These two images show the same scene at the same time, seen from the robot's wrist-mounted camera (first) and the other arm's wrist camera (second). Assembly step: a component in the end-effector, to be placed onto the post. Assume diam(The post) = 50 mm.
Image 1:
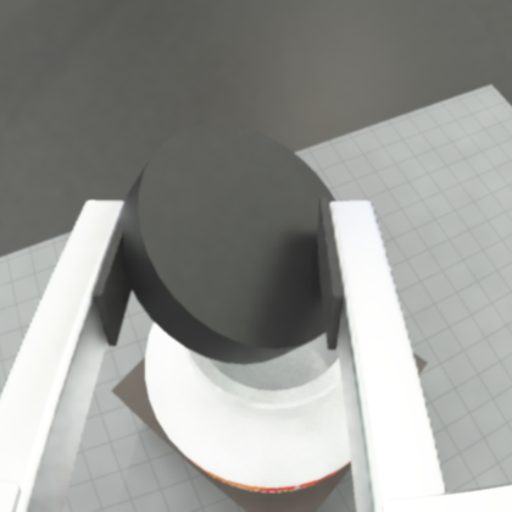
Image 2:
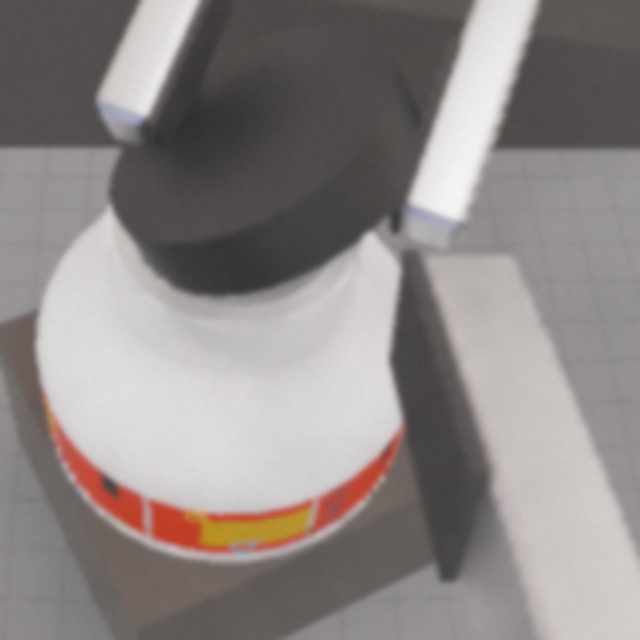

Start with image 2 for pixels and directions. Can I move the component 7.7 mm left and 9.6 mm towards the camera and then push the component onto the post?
No. That move goes the wrong way. Swing the component's top 29° right and 11° towards the camera, pivoting on its lower end. Shift the component 7.7 mm left and 9.6 mm away from the camera. Then guide it straight on.
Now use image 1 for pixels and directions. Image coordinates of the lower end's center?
x=228, y=251
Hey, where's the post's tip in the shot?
x=273, y=315
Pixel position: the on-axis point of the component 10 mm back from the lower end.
x=250, y=232
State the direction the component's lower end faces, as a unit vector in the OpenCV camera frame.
[-0.52, 0.51, 0.69]
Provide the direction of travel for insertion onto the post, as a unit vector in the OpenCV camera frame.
[0.00, 0.59, 0.80]
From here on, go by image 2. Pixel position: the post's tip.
x=235, y=218
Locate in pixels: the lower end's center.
x=281, y=182
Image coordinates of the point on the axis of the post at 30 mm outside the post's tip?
x=240, y=109
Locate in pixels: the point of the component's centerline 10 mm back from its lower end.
x=255, y=139
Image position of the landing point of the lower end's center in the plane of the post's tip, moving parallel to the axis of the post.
x=273, y=261
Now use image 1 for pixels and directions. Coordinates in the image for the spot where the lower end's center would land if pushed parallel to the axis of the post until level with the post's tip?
x=233, y=292
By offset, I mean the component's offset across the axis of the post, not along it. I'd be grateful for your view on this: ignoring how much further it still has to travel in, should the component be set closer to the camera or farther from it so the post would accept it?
closer
